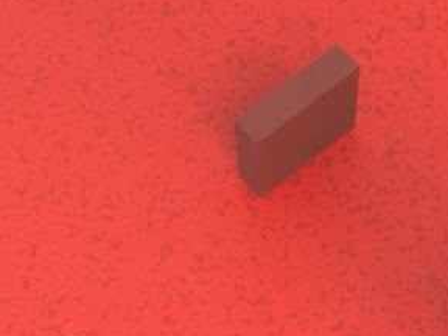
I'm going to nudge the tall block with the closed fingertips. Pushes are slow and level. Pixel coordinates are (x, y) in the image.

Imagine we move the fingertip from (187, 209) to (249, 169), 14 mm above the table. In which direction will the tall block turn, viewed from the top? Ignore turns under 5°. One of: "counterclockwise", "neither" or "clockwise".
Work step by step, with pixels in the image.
In the image, it goes mostly right.
The center of mass is at (297, 123). Projected to the push's height, it's at (297, 140).
The push's line passes through the center of mass.
Pushing right, through the center of mass, slides it with almost no turn.
Answer: neither
